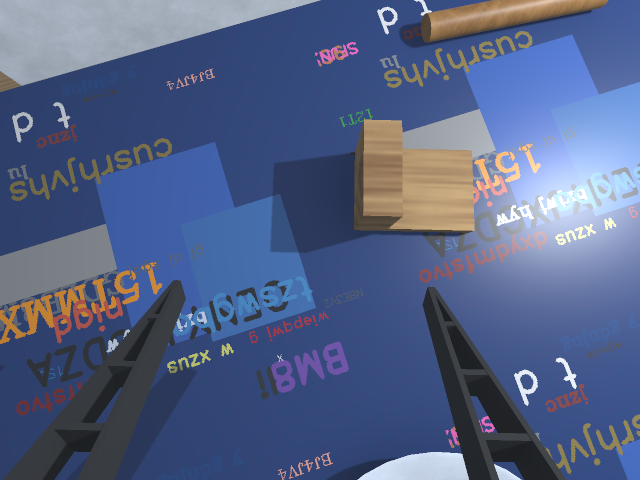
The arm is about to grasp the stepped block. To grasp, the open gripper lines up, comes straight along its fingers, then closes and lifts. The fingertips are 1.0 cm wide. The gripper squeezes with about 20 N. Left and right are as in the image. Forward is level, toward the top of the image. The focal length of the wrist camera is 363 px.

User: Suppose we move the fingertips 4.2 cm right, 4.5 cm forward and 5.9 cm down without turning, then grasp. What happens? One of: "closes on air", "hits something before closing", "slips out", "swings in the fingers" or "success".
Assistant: success

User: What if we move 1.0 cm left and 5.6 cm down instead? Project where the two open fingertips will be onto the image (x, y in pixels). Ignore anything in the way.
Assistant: (202, 289) and (377, 293)

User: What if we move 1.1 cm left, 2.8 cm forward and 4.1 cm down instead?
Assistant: (193, 234) and (378, 239)
